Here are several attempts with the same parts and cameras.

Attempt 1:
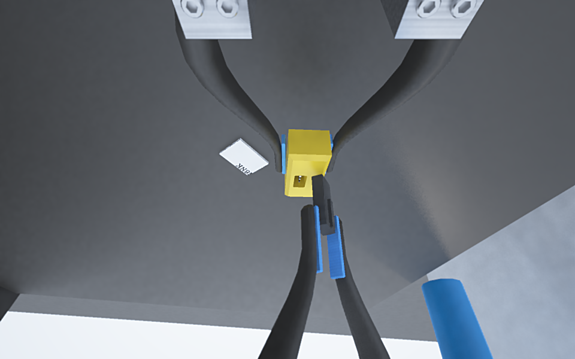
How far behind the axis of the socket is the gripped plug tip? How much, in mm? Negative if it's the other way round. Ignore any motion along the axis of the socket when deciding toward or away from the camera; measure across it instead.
-5.5
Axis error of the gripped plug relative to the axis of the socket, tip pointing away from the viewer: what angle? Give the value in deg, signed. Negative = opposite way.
2.7
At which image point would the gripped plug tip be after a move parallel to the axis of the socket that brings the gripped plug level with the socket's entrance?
(320, 175)
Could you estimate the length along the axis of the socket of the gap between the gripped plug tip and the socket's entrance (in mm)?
2.9

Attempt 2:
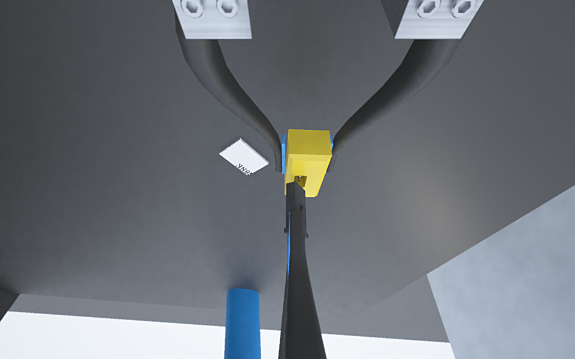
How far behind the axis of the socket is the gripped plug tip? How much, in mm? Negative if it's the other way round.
-0.4
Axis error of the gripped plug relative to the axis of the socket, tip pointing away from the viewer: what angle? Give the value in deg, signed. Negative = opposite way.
-0.5
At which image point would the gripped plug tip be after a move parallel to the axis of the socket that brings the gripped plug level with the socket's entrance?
(295, 181)
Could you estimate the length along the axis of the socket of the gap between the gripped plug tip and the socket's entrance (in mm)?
3.1

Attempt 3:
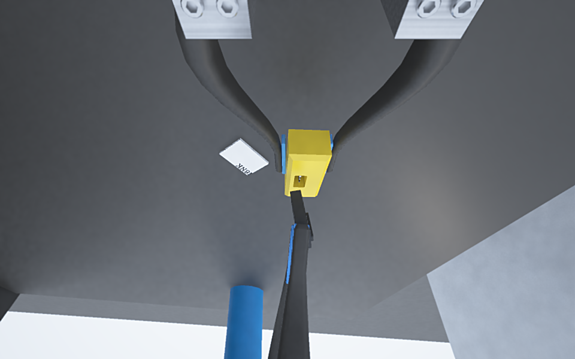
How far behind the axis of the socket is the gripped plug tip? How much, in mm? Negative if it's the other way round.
1.6
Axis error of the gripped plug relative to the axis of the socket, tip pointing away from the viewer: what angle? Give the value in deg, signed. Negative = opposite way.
18.7
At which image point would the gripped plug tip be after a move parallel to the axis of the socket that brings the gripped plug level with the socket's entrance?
(295, 183)
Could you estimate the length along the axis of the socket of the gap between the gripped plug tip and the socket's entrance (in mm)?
8.5

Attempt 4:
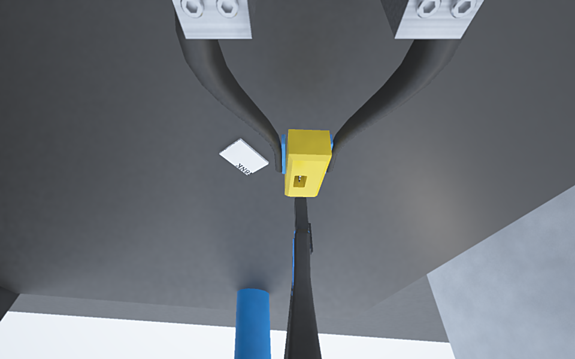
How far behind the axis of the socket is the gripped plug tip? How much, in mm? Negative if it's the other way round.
-0.1
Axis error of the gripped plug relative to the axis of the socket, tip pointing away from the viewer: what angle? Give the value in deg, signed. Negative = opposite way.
5.0
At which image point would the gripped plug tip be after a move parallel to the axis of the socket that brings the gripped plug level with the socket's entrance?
(299, 181)
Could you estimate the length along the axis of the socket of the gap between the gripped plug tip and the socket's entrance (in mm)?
11.8

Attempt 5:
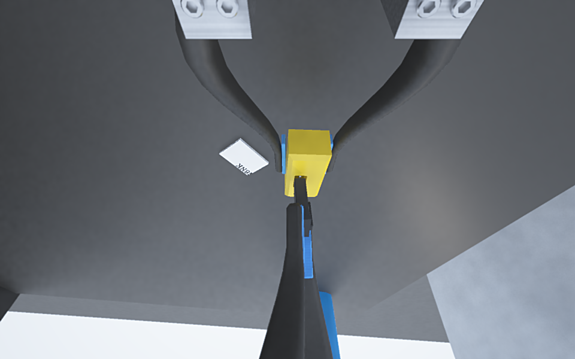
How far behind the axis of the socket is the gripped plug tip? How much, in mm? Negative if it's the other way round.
-1.6
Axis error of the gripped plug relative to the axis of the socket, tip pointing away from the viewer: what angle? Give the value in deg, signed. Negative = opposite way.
15.6
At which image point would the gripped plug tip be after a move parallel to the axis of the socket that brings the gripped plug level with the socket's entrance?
(299, 180)
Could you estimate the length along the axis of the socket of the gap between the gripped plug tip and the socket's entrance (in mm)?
3.4

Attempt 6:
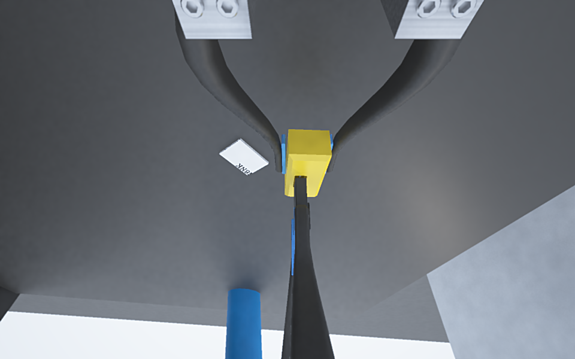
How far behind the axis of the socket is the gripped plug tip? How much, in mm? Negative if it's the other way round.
0.0
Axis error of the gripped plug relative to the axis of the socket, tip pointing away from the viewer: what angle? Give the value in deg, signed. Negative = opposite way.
0.0
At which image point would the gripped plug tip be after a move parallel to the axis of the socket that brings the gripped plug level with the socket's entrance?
(299, 181)
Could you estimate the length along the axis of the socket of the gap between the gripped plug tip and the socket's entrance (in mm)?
0.8

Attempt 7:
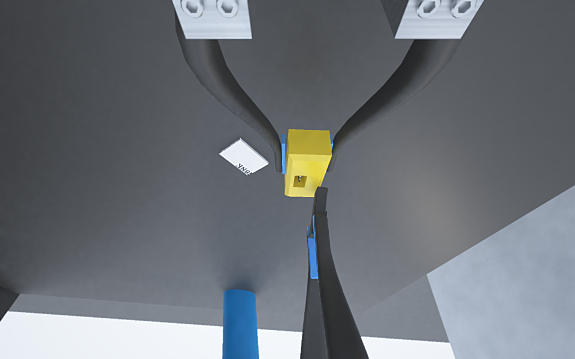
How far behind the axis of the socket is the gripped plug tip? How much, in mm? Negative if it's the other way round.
9.1
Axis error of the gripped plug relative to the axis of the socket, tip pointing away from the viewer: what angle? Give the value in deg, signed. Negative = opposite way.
-5.4
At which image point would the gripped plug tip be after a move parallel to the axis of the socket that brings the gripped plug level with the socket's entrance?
(320, 188)
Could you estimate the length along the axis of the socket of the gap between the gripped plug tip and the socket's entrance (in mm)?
1.2
